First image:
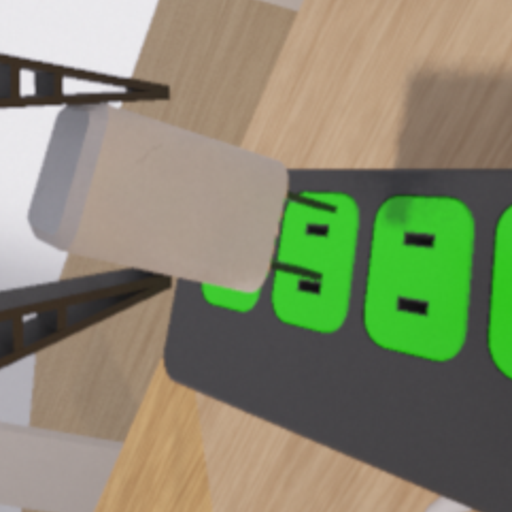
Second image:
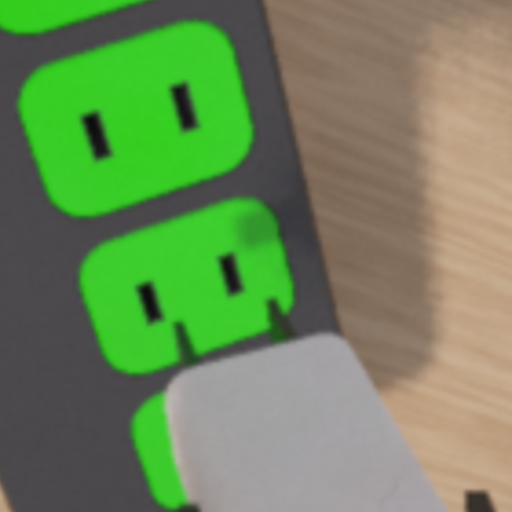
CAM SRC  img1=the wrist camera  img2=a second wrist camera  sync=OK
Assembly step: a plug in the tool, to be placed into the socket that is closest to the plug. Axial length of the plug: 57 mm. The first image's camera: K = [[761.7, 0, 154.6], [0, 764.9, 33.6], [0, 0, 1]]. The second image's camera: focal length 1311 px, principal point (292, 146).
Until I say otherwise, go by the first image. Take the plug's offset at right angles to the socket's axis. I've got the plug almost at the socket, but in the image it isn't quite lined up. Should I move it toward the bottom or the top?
bottom
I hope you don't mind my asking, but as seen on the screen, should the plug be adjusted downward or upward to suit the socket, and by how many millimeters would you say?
Downward, 1.0 mm
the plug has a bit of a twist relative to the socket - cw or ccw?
cw
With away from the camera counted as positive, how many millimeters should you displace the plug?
-6.2 mm
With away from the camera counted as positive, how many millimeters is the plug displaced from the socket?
6.2 mm
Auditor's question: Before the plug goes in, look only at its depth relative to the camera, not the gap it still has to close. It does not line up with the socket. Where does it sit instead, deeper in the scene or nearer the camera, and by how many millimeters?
Deeper in the scene, 6.2 mm
